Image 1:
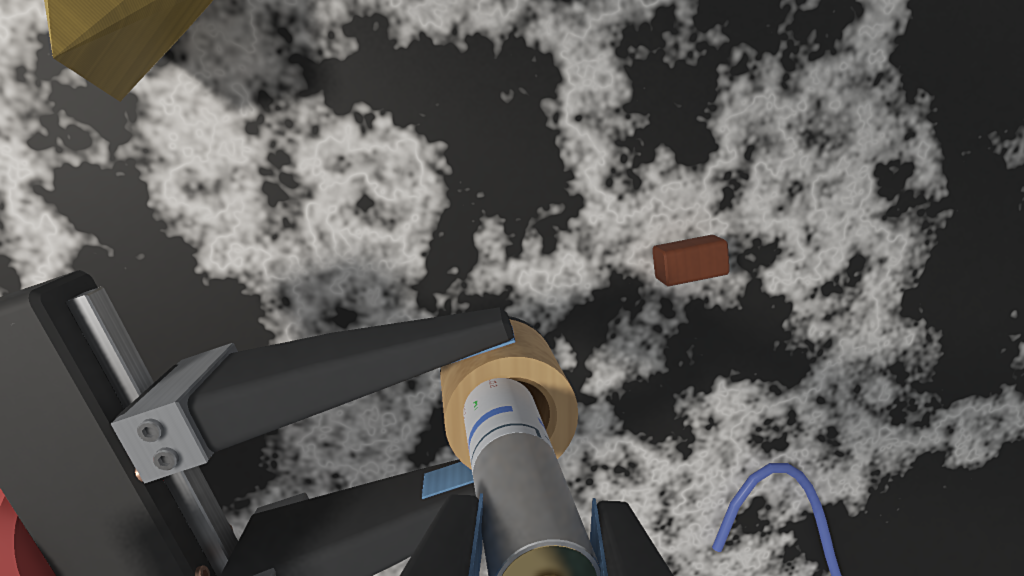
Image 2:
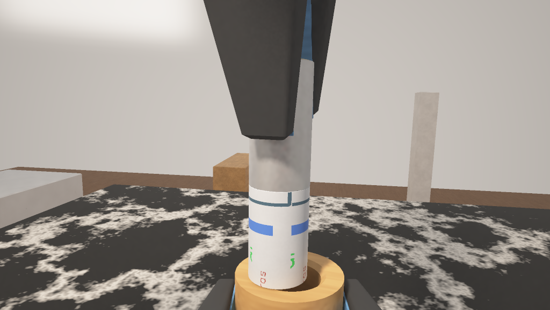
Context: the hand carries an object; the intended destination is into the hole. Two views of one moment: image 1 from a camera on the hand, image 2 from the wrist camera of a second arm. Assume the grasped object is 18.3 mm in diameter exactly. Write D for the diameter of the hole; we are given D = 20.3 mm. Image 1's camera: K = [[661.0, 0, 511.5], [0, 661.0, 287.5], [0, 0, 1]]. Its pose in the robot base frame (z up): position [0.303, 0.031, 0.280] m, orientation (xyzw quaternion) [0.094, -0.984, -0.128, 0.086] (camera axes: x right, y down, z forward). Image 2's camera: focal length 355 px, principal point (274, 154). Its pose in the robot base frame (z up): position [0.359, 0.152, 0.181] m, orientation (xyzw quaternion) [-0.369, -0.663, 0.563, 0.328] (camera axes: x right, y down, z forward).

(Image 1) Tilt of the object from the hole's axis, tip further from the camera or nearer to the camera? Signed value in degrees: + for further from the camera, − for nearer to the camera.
0

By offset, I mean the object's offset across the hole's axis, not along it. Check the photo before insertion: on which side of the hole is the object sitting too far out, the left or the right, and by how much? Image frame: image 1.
The left, 2.6 mm

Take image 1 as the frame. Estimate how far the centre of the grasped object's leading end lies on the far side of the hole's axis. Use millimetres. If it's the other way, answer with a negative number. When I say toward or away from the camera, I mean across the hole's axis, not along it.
-3.6
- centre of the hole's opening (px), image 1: (512, 419)
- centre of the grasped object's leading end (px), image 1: (499, 410)
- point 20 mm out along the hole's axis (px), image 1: (524, 459)
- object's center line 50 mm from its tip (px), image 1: (532, 532)
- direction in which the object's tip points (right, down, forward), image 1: [-0.14, -0.27, 0.95]
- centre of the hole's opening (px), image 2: (289, 272)
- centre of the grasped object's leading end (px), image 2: (277, 275)
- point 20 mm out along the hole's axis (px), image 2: (290, 211)
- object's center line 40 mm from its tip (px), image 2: (280, 148)
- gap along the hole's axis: 0.2 mm
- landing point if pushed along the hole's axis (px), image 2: (277, 275)
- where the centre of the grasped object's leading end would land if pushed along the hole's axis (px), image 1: (499, 410)
